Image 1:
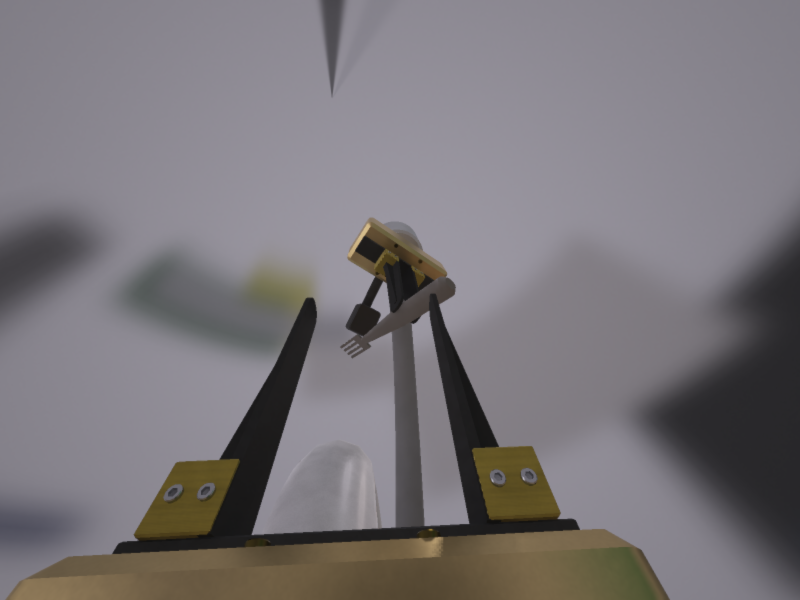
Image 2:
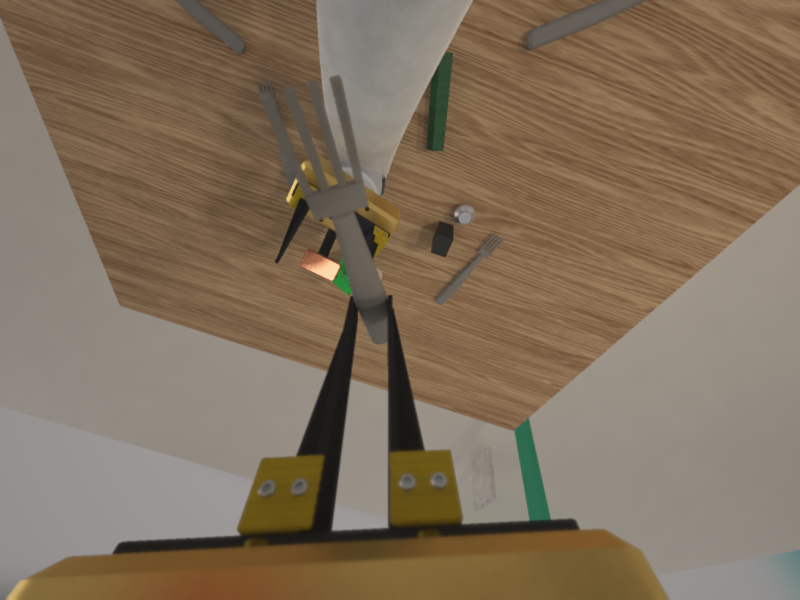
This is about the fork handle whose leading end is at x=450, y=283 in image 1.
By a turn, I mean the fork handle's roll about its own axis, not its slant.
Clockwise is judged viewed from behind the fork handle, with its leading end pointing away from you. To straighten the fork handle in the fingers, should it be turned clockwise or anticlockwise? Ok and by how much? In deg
Clockwise, 15 deg

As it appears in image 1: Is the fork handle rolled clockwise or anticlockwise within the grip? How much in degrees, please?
Clockwise, 15 deg

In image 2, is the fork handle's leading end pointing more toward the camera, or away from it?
Away

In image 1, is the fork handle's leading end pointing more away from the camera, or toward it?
Toward

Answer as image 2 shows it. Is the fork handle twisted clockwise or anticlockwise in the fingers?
Anticlockwise

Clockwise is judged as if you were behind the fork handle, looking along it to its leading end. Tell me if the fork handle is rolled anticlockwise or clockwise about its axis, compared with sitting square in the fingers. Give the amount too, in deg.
Anticlockwise, 15 deg
